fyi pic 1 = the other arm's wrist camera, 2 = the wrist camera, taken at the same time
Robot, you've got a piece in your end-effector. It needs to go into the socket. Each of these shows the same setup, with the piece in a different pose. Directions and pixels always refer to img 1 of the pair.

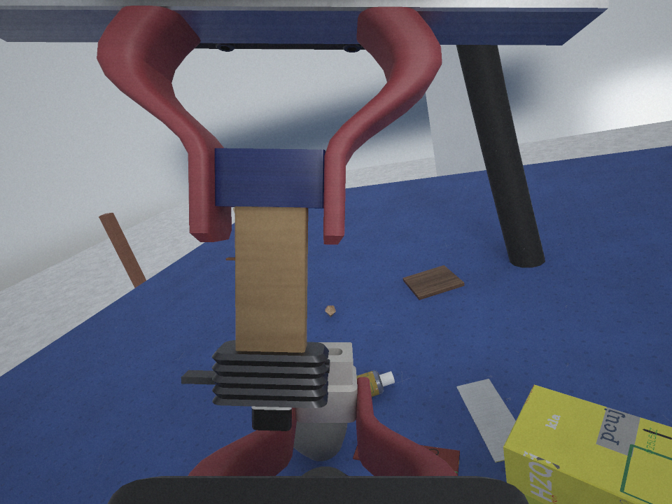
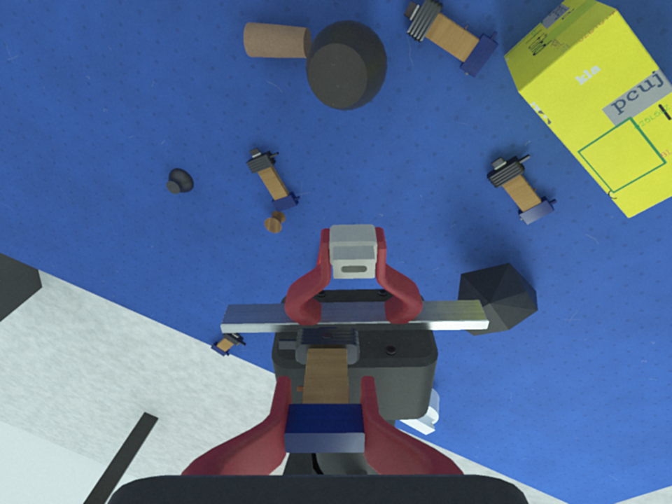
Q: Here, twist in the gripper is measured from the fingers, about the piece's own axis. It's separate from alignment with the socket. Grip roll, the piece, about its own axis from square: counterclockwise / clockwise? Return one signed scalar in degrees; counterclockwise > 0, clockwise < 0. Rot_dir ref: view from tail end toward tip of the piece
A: 0

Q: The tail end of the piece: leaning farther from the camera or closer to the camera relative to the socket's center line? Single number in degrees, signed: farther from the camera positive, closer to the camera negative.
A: 17

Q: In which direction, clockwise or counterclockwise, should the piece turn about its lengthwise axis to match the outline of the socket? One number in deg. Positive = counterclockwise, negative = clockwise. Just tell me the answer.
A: 2

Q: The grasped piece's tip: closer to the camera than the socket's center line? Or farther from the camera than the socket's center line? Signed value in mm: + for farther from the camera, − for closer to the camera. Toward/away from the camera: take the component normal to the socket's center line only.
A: -30.8

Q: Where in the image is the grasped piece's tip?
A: (271, 428)

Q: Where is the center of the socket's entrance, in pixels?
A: (325, 351)

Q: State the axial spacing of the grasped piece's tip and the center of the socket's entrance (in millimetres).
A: 2.8 mm

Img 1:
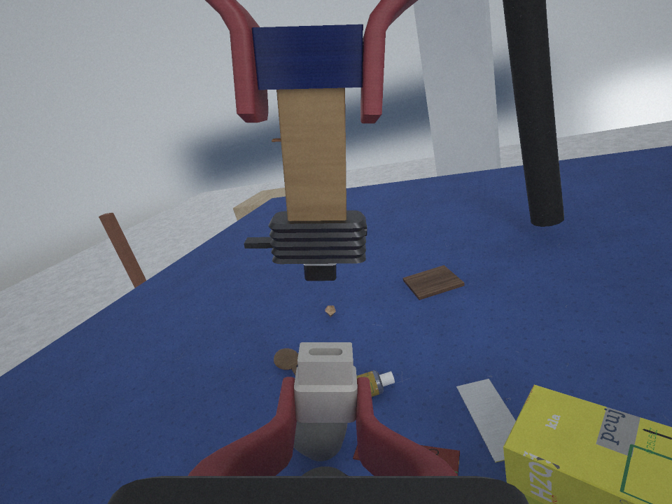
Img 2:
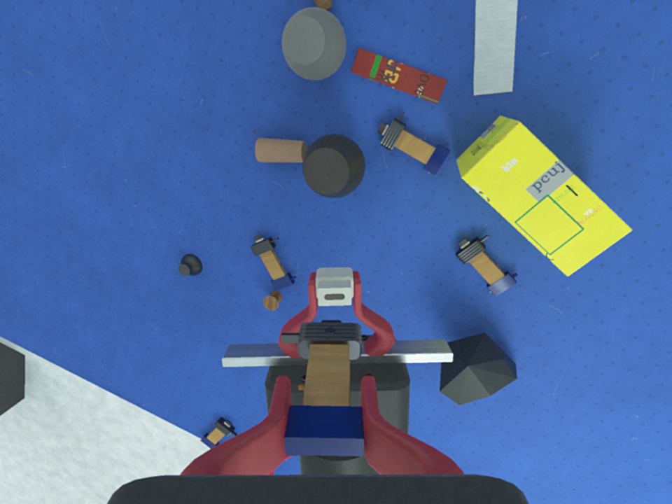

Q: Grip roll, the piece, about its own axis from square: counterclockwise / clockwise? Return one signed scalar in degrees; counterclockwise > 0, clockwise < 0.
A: 0

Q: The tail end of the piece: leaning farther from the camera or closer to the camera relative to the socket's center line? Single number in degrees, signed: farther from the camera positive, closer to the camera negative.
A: -4

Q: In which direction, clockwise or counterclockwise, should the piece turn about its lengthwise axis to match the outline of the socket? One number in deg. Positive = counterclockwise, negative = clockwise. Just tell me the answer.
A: 2

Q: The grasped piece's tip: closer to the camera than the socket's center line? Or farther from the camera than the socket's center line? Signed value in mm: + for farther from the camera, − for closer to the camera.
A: 0.7

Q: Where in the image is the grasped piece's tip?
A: (320, 278)

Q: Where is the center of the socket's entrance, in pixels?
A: (325, 351)

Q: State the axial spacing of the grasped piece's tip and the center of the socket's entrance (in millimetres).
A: 25.0 mm
